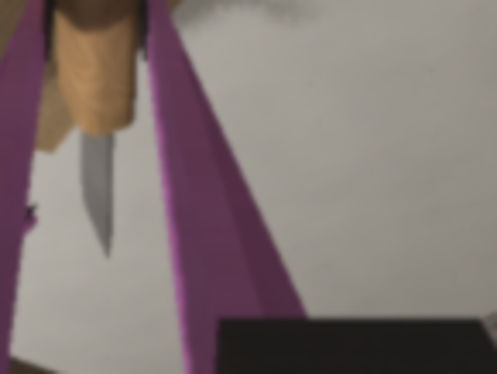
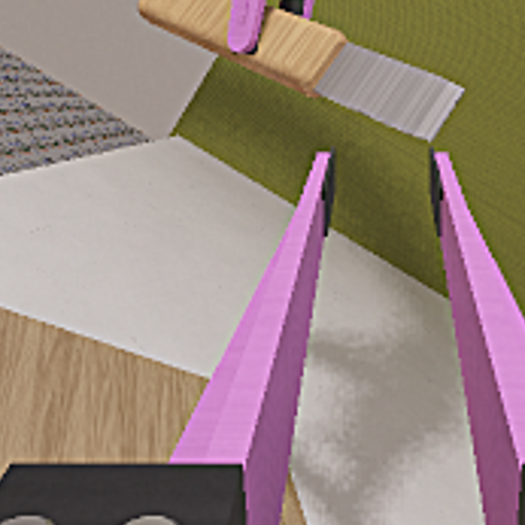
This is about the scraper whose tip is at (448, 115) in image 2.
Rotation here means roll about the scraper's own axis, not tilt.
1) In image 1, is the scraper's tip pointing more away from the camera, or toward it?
away

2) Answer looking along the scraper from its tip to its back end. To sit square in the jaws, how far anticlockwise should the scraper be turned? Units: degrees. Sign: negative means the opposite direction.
+20.4
